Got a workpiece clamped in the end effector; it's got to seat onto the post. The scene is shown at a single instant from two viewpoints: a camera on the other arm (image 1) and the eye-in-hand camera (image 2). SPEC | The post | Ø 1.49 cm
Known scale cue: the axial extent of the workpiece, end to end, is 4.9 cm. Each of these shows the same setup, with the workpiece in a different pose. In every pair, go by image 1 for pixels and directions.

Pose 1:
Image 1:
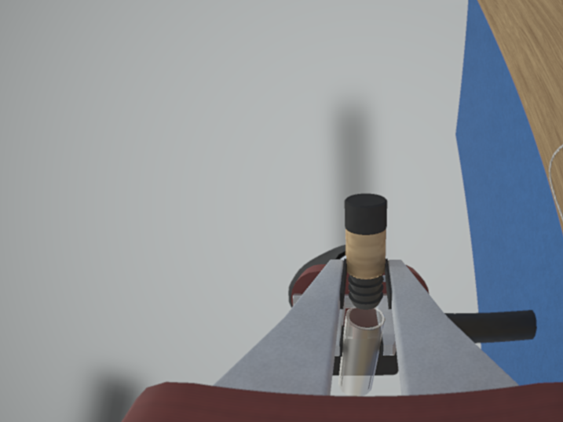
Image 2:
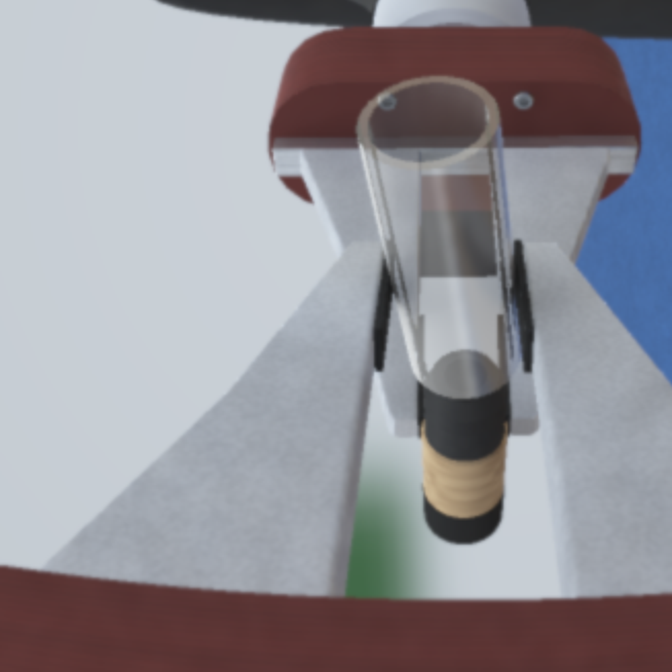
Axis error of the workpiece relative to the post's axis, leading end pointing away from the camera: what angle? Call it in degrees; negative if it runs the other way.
-4
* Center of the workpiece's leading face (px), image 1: (365, 316)

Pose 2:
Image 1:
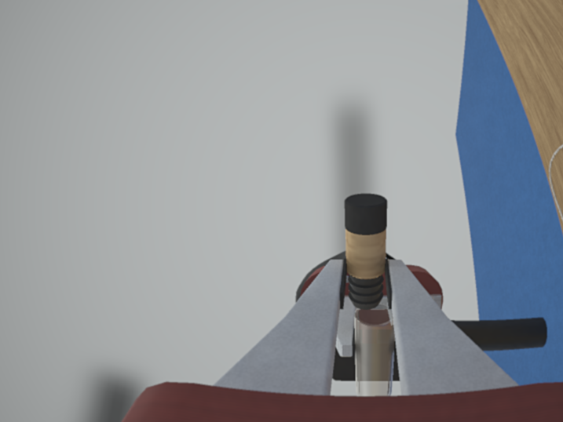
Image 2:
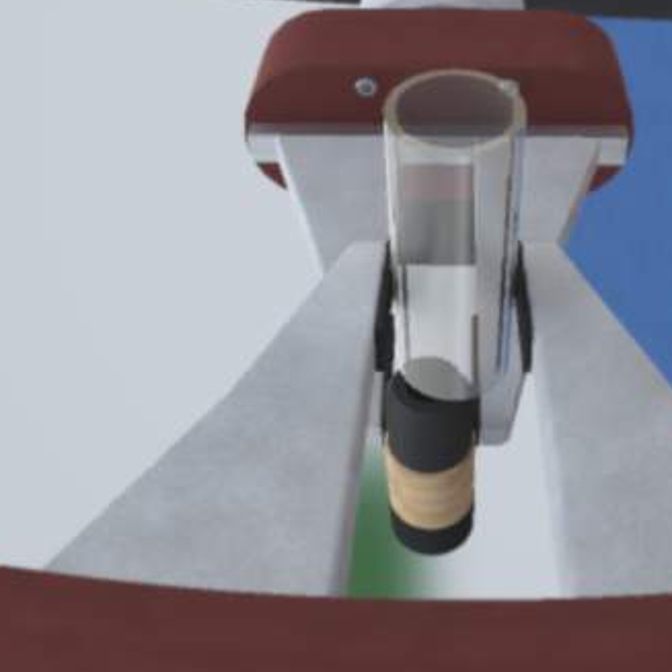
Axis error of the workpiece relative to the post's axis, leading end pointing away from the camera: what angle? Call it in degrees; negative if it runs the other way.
0
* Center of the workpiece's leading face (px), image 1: (375, 313)

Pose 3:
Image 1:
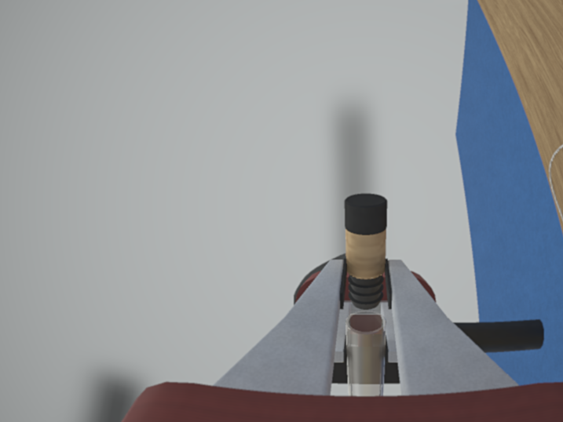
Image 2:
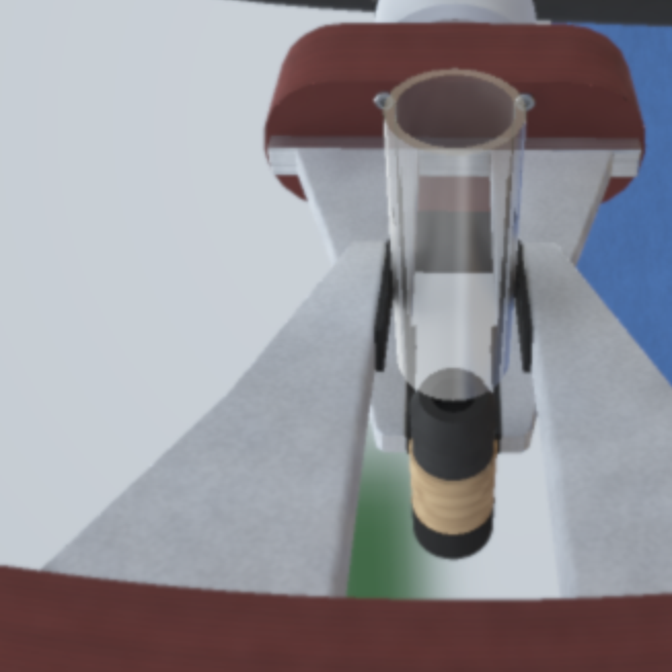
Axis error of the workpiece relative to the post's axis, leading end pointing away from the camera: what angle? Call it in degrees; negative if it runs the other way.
0
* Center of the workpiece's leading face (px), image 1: (365, 321)
